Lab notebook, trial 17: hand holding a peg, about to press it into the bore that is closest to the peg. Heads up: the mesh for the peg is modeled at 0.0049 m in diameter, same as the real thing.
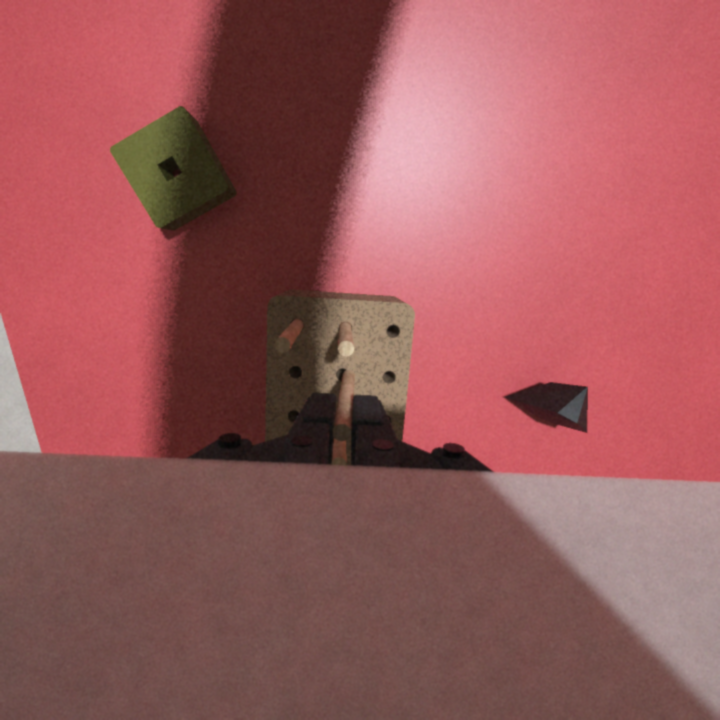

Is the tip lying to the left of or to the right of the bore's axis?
right
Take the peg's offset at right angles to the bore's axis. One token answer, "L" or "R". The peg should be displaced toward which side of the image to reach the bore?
L
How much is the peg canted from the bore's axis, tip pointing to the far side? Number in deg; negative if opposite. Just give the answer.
1
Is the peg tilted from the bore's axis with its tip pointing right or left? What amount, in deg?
right, 3°
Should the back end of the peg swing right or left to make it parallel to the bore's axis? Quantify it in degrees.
right, 3°
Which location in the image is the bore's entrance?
(342, 374)
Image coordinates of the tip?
(349, 375)
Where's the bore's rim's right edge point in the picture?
(349, 374)
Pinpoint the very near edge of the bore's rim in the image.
(342, 368)
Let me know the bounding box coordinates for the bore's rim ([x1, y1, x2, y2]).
[336, 368, 349, 381]
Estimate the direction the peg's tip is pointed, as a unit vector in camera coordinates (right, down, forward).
[0.02, -0.20, 0.98]
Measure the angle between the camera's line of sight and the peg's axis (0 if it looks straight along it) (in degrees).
15°
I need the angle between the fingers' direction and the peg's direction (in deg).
2°
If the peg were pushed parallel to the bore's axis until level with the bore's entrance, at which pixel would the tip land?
(348, 373)
